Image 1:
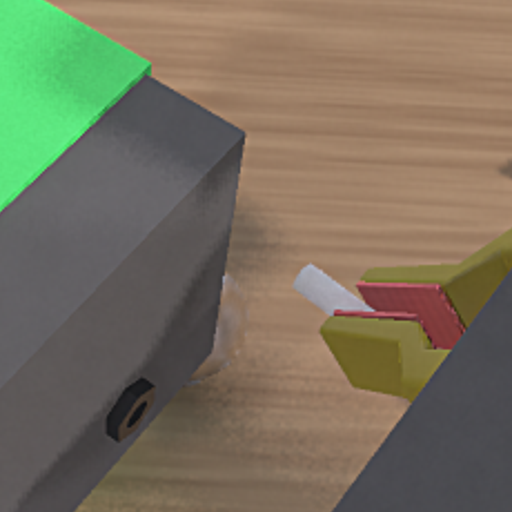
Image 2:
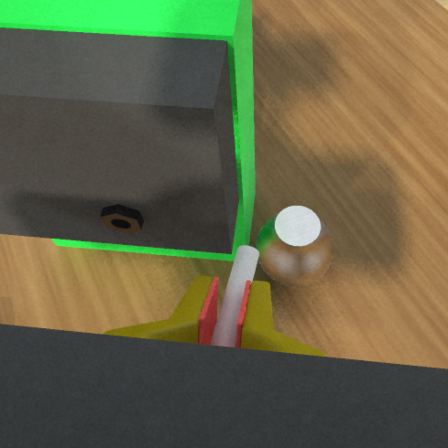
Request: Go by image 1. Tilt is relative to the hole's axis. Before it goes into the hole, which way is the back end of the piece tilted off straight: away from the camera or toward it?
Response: The back end is tilted 6° toward the camera.
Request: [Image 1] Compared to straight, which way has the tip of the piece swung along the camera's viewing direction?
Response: Away from the camera
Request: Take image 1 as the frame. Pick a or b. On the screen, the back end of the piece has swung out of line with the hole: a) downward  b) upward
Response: a
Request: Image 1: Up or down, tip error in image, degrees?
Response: Up 5°
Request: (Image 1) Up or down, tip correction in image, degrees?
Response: Down 5°
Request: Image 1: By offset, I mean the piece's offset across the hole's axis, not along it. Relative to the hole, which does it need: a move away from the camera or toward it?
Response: toward
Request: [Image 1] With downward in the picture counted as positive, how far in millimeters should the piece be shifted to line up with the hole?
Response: +42.6 mm
